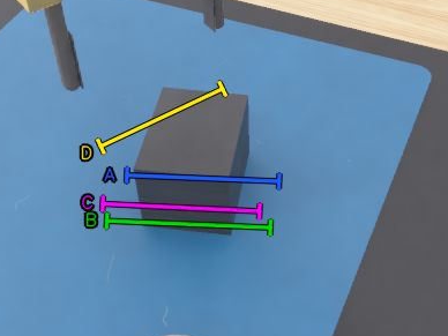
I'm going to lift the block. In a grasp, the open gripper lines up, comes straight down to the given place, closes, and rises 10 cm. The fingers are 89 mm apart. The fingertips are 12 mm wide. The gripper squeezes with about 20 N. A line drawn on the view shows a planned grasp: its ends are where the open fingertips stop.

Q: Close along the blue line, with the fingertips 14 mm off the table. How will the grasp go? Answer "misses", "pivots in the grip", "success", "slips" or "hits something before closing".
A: success
